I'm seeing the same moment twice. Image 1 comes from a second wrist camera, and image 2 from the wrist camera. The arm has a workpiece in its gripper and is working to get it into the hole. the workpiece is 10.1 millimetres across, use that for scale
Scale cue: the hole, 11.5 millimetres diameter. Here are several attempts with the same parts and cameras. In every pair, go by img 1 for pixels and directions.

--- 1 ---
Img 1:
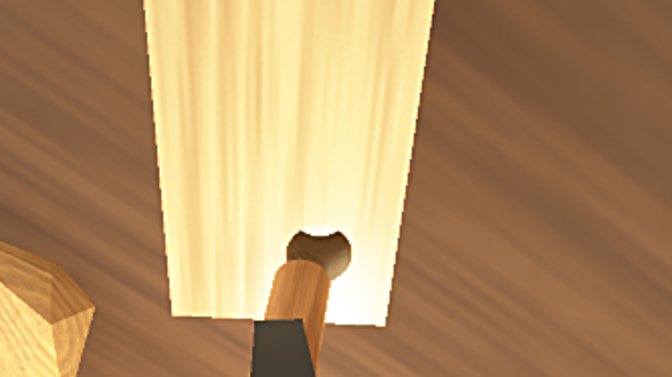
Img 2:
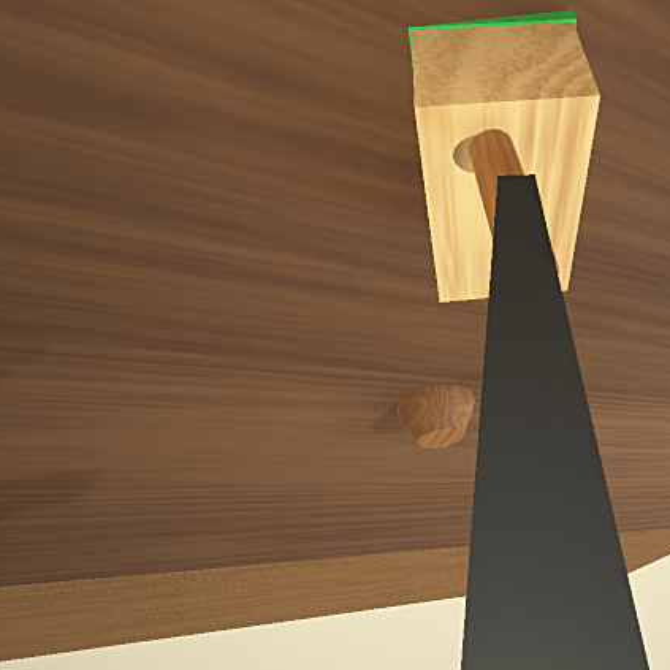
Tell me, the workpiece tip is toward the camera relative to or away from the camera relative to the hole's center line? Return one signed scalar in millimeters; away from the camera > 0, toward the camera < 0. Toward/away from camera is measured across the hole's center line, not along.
4.0

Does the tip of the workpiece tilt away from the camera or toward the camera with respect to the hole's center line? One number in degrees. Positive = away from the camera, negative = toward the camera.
-4

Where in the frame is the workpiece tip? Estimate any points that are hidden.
x=302, y=278

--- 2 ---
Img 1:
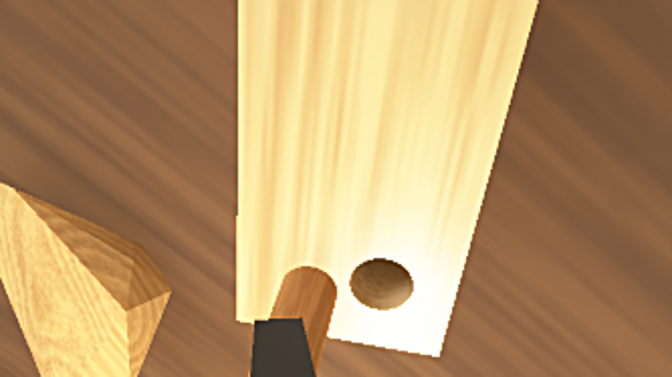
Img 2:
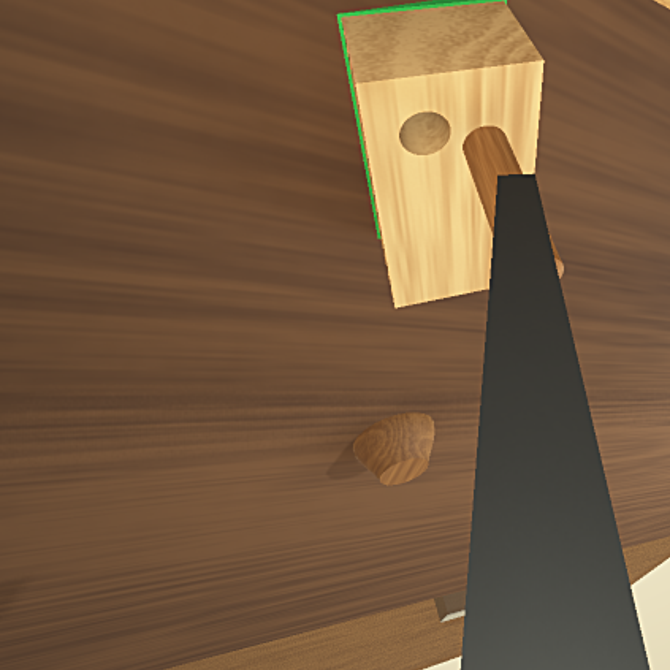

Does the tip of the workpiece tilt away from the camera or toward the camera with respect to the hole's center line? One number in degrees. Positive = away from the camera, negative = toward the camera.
3

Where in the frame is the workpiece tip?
x=310, y=286

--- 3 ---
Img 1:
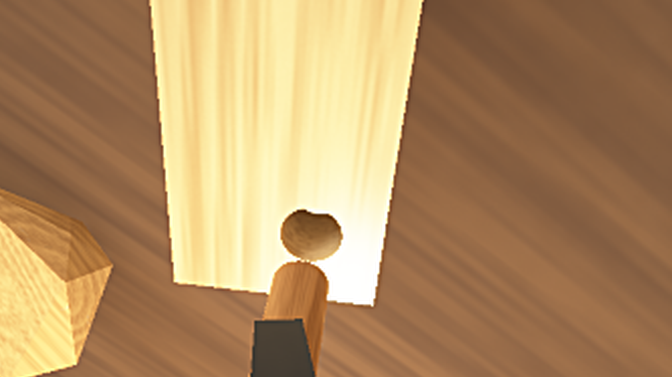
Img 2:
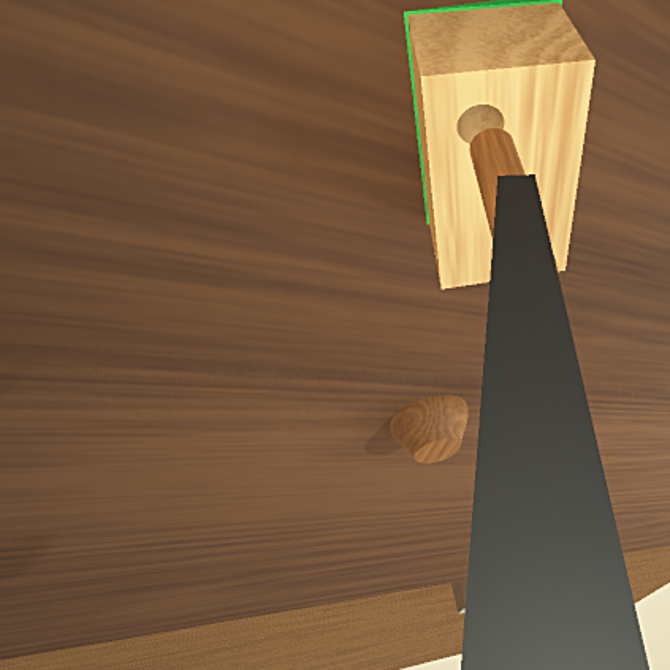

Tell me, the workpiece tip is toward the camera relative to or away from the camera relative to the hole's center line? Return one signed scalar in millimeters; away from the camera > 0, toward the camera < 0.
2.3

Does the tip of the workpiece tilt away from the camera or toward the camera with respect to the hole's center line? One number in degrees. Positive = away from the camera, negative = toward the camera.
1

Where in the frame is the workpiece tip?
x=301, y=279

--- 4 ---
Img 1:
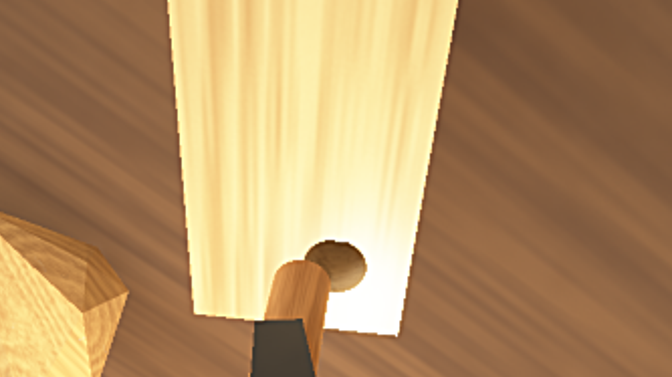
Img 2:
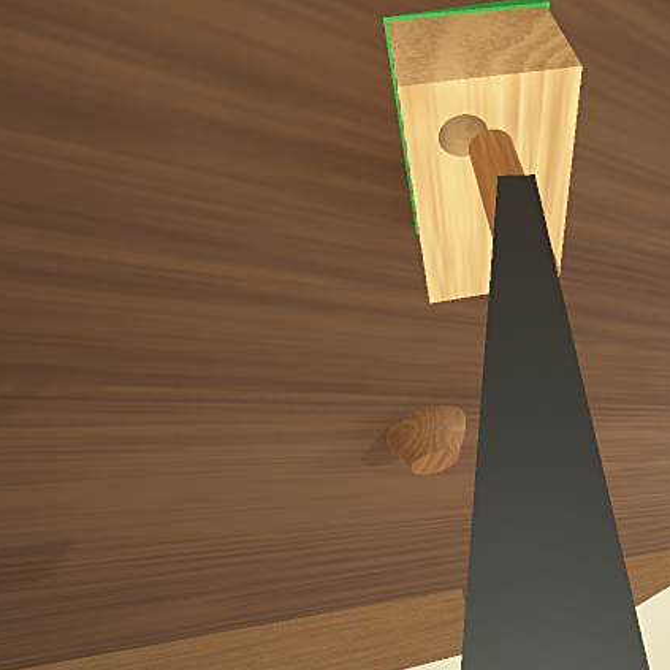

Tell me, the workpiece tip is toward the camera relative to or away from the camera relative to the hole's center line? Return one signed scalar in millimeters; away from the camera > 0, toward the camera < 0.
0.5

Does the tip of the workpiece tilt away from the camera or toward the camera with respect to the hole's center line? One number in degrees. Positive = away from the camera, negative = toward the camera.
0

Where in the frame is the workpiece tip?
x=302, y=279

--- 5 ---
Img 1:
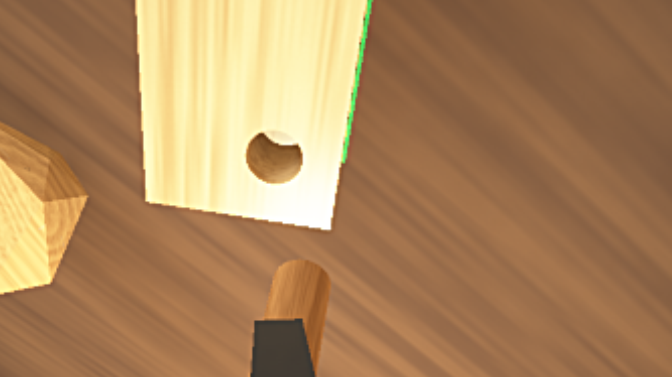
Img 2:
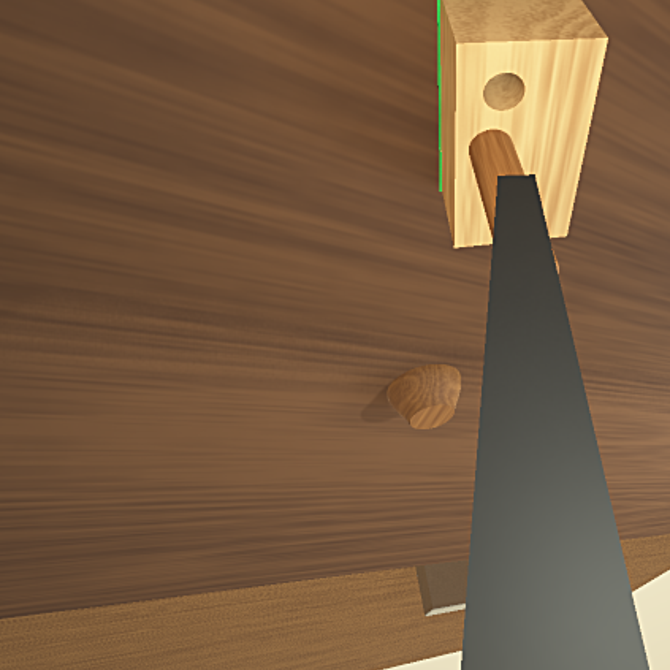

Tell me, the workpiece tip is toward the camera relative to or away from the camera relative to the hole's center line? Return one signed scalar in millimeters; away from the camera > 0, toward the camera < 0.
4.1

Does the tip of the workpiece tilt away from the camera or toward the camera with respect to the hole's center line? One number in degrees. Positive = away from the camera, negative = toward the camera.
0

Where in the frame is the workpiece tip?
x=302, y=278
